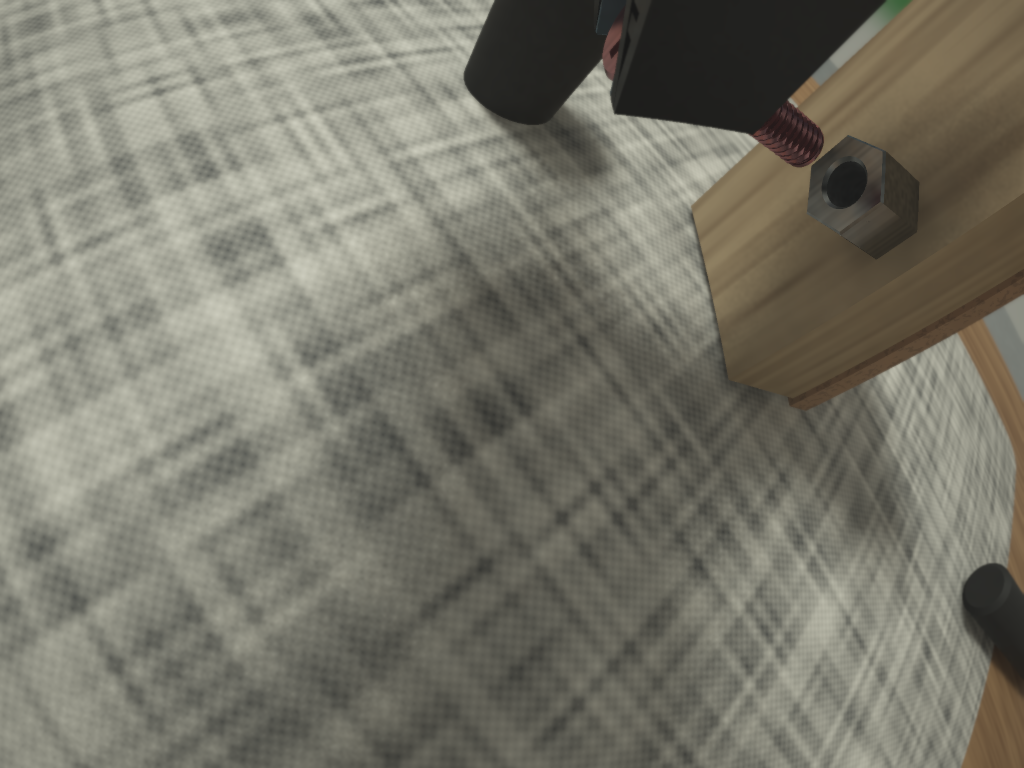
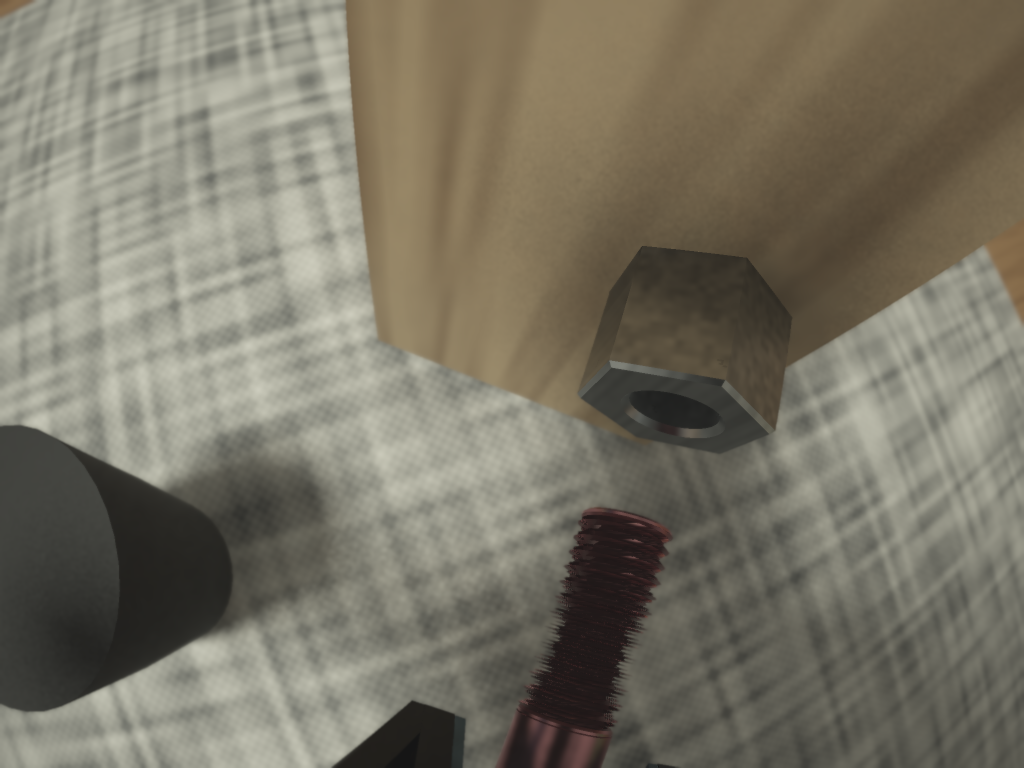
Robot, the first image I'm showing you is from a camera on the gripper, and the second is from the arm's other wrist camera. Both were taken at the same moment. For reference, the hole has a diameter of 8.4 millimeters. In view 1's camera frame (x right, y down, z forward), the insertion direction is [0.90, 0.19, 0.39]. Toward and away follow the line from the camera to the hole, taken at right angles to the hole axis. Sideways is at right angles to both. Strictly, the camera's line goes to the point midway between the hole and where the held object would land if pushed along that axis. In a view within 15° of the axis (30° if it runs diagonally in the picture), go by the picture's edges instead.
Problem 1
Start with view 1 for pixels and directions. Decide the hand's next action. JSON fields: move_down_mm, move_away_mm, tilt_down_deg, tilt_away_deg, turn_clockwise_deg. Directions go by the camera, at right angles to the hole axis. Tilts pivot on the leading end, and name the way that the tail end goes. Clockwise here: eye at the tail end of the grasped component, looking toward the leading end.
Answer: {"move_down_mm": 1.1, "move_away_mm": -1.2, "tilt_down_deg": 3, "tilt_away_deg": 1, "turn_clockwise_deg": 0}
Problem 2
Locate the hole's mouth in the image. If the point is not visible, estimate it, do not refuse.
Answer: x=844, y=182
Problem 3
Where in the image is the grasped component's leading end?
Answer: x=805, y=146
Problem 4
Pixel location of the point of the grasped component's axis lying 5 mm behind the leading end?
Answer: x=785, y=130
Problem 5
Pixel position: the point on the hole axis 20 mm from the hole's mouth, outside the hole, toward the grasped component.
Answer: x=764, y=127
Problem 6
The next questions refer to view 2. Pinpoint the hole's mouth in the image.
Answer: x=672, y=415
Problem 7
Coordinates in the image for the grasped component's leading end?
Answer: x=627, y=522
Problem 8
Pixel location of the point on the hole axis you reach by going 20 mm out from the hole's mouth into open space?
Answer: x=606, y=639
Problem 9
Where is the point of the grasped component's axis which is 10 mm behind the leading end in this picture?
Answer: x=592, y=640
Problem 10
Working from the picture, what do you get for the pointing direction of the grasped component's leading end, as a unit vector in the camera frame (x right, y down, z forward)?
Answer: [0.32, -0.86, 0.39]
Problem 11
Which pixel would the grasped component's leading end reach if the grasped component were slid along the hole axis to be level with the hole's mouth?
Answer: x=660, y=408
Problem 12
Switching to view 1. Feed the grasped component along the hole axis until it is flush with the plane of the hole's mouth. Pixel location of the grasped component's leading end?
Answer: x=843, y=174
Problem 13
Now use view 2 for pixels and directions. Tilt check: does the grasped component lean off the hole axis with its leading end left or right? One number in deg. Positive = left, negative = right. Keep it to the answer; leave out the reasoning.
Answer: 1
